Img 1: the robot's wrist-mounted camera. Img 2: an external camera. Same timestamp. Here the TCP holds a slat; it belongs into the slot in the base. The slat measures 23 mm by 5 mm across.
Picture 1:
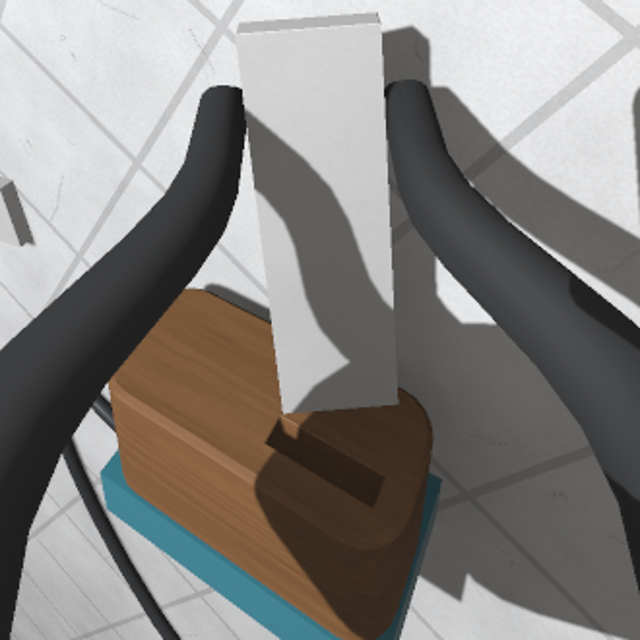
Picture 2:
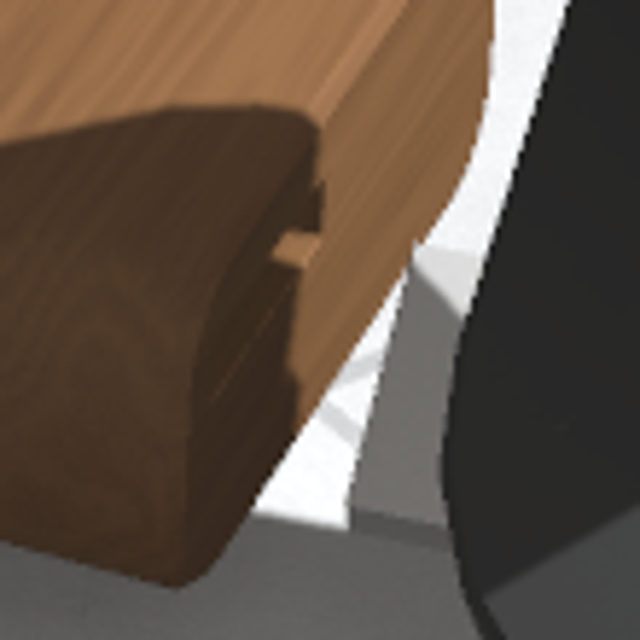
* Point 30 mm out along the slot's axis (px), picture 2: [630, 382]
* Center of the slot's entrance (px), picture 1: [323, 458]
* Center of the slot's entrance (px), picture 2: [270, 287]
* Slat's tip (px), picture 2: [381, 385]
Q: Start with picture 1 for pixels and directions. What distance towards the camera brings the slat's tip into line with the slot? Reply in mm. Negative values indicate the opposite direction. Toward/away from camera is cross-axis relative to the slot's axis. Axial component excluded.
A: +5.9
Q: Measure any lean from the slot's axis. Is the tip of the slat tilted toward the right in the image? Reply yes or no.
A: yes
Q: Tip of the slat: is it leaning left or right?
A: Right.
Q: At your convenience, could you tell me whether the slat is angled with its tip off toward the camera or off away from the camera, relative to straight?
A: Toward
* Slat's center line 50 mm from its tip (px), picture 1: [322, 191]
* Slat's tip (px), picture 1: [340, 397]
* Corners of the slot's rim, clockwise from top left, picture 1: [280, 415], [385, 476], [373, 507], [265, 442]
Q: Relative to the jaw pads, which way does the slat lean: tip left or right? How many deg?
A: Right, 3 degrees
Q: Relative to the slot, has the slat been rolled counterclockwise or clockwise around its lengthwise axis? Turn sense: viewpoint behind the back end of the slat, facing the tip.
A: Counterclockwise
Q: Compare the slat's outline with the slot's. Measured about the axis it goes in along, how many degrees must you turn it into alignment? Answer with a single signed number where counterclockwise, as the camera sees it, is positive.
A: -29 degrees
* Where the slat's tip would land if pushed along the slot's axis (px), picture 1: [338, 428]
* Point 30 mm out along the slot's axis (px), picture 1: [327, 355]
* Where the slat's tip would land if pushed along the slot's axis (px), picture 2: [266, 355]
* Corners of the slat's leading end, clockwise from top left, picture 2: [414, 242], [417, 269], [347, 531], [343, 505]
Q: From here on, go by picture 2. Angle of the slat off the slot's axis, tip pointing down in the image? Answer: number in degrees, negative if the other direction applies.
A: +3
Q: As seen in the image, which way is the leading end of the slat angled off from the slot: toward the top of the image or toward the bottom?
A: bottom
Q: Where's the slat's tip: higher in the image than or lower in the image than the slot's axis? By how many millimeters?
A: Lower, 5.2 mm
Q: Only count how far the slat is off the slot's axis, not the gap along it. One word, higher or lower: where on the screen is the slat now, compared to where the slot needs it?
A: lower
